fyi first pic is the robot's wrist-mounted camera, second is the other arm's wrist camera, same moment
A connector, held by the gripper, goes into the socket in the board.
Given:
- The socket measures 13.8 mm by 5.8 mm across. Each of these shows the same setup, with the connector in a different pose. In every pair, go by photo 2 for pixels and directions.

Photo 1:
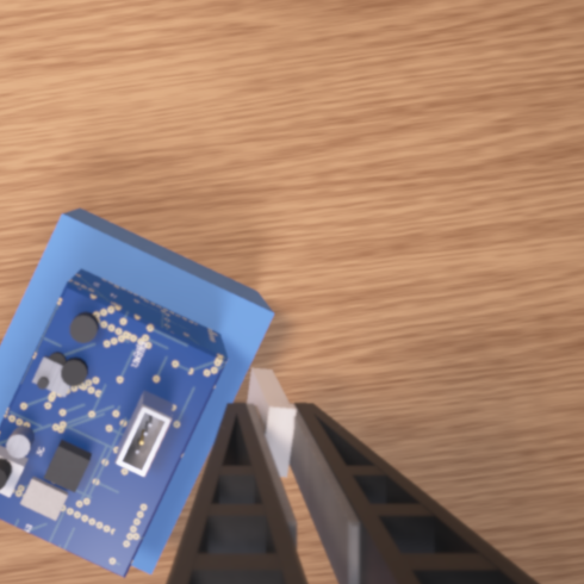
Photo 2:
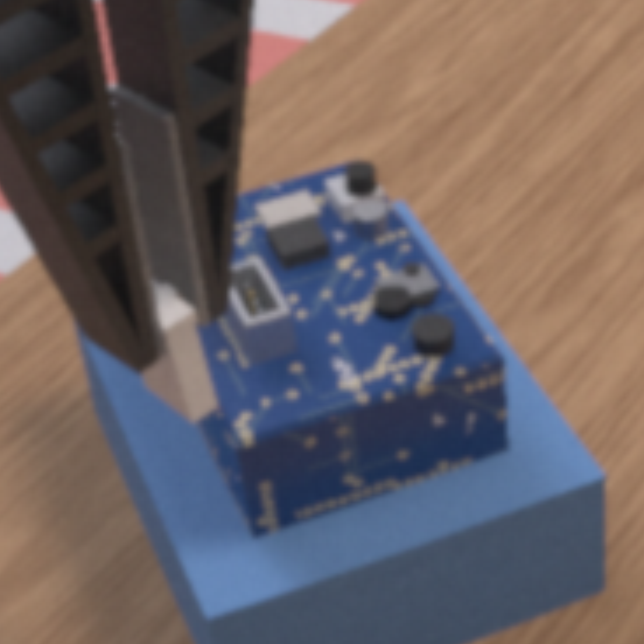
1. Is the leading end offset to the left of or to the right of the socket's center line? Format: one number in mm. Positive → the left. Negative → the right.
+14

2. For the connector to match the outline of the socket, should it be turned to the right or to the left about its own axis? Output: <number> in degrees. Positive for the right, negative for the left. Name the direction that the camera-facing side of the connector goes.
-19

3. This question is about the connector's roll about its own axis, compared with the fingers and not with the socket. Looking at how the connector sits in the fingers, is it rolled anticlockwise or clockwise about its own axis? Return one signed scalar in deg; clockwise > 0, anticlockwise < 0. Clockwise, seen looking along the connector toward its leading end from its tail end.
+7

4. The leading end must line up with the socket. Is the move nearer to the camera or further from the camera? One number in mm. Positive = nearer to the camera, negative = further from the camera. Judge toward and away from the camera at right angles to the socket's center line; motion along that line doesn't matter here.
-28

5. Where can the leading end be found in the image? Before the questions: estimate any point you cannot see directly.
[181, 397]

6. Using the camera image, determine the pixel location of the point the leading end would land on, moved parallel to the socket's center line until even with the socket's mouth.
[184, 413]

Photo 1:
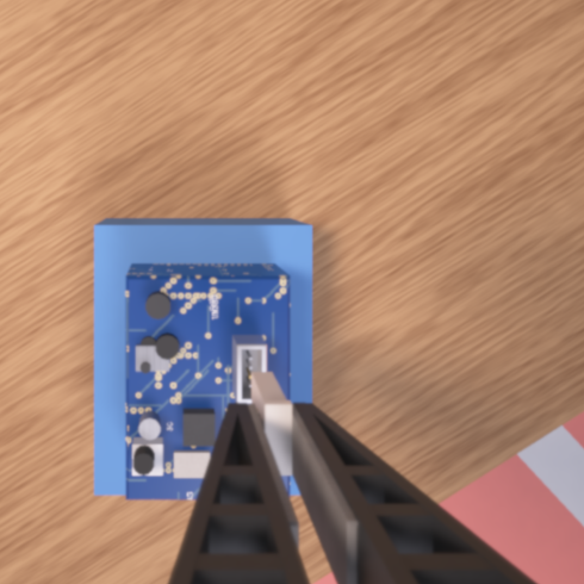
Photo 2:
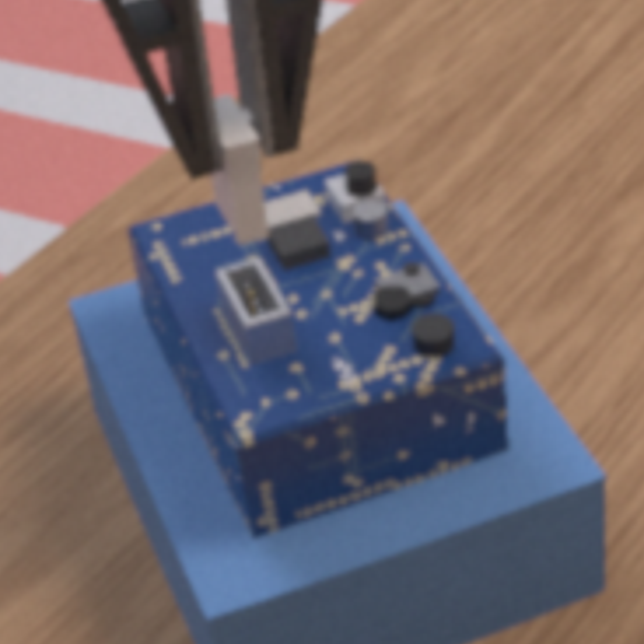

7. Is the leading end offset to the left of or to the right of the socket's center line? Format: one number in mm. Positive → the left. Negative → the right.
0

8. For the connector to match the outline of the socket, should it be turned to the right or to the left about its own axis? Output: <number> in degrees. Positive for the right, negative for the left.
0

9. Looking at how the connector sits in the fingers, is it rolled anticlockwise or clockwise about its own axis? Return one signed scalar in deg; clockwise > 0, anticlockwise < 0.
0

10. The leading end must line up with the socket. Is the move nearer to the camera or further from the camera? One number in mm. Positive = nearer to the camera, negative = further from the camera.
0

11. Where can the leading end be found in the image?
[242, 220]

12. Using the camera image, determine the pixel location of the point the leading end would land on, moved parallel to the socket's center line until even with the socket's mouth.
[252, 290]

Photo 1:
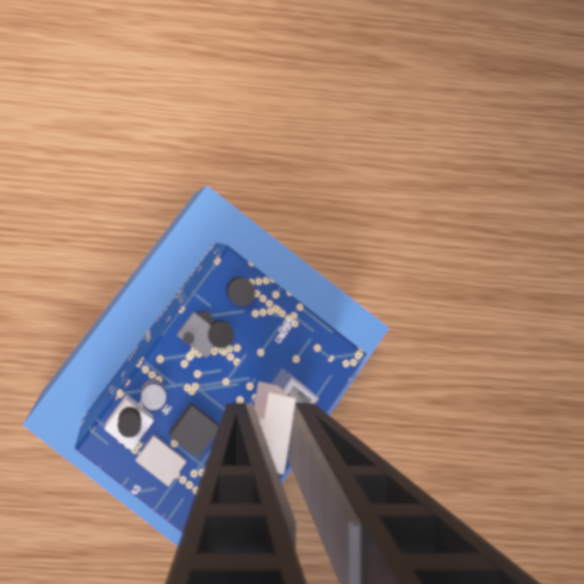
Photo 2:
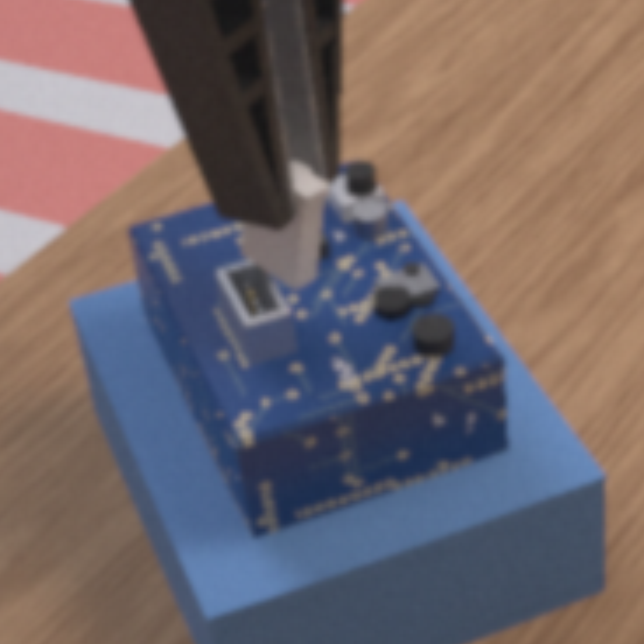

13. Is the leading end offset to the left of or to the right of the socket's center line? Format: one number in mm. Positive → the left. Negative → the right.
-5

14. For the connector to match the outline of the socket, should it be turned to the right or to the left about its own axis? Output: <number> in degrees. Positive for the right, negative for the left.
-26

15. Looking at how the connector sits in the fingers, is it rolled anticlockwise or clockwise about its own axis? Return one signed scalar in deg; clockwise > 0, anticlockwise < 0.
+12

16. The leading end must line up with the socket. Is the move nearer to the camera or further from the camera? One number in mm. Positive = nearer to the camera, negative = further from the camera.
+4

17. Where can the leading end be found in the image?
[278, 267]

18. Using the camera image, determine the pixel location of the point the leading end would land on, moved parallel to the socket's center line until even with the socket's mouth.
[278, 273]

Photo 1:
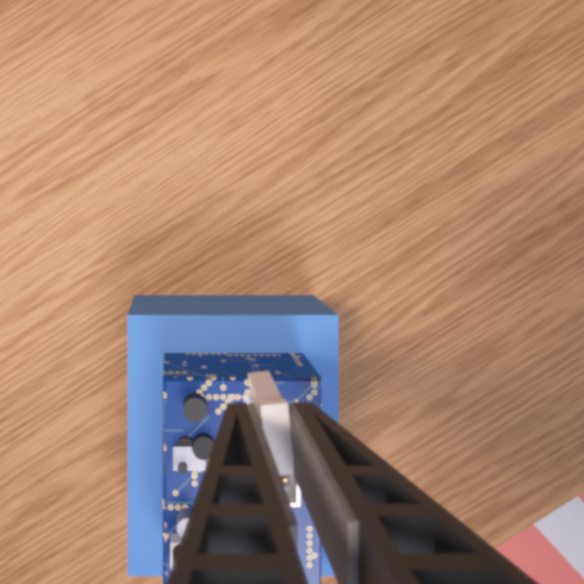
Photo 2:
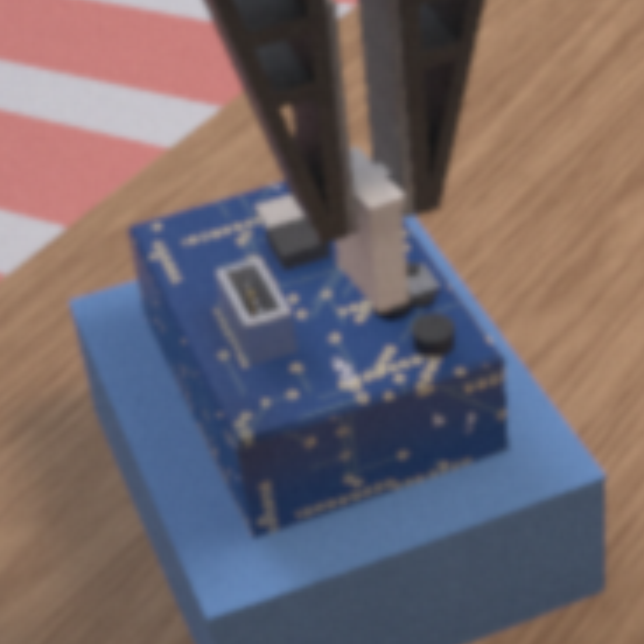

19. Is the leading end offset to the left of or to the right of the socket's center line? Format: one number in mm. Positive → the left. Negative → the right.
-19

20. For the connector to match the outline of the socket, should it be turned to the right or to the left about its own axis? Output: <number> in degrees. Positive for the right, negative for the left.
-6

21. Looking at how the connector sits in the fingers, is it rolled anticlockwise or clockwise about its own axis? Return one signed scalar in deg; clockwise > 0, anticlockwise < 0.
-6

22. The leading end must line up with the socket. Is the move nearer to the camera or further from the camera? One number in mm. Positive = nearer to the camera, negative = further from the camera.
-28

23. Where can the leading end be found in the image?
[373, 283]

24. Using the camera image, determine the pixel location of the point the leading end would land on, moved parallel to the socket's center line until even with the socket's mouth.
[383, 385]

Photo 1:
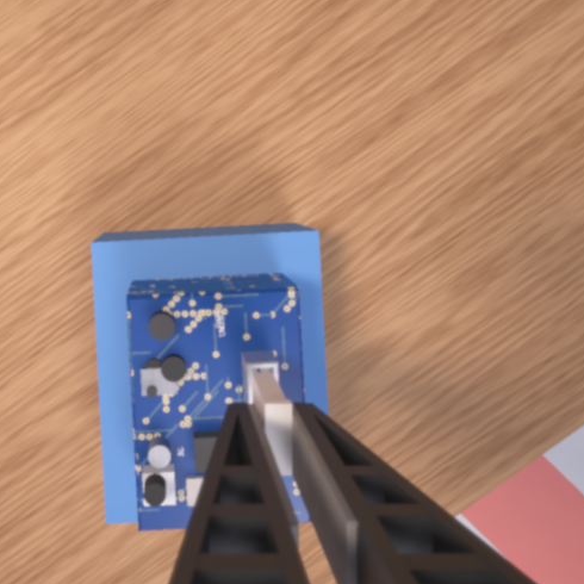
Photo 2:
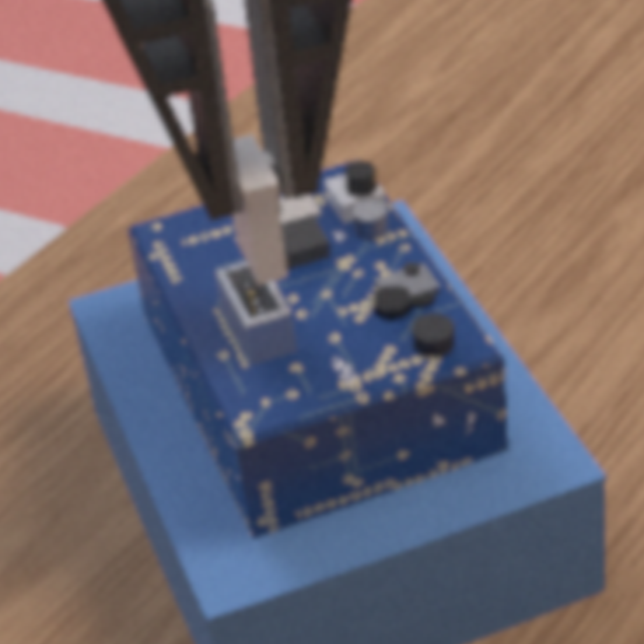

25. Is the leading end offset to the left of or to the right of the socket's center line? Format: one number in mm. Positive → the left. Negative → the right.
-2

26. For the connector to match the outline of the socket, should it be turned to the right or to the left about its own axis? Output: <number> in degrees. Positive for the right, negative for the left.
+3

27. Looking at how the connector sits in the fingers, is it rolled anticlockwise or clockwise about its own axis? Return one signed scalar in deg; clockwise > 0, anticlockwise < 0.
0

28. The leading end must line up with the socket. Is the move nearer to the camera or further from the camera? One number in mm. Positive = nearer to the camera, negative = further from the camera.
-2

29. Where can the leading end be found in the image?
[261, 259]

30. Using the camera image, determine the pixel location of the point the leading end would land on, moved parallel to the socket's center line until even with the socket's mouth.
[266, 295]

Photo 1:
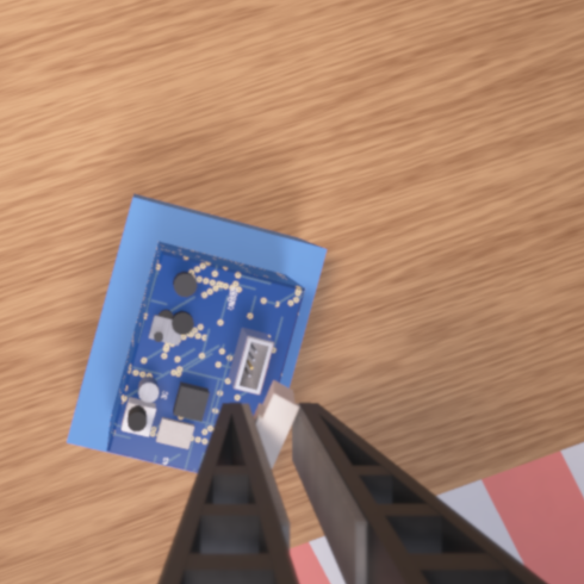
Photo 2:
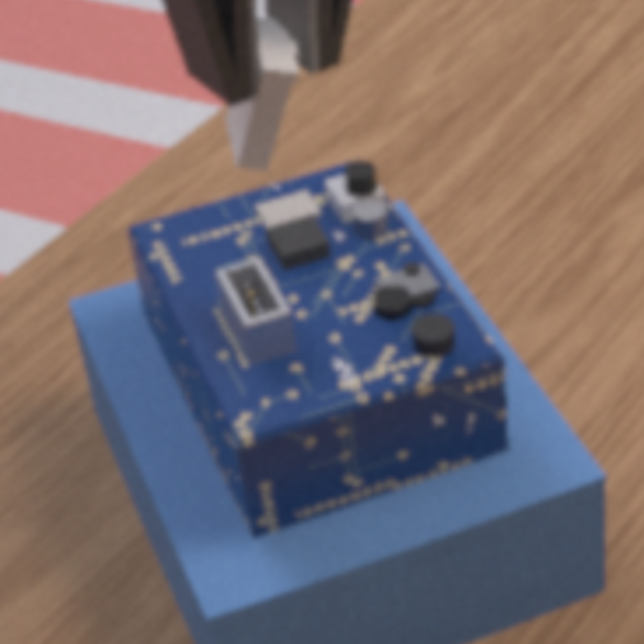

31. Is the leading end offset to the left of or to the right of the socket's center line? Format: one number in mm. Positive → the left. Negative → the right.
-2

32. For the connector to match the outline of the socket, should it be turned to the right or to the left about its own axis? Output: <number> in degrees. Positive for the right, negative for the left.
+10

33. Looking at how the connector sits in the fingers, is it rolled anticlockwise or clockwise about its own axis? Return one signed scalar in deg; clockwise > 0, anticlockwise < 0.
+26

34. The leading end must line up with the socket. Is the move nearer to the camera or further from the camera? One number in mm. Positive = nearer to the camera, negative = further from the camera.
+1

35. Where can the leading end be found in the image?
[245, 145]

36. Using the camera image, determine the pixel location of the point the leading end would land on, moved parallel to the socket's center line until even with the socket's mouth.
[265, 286]
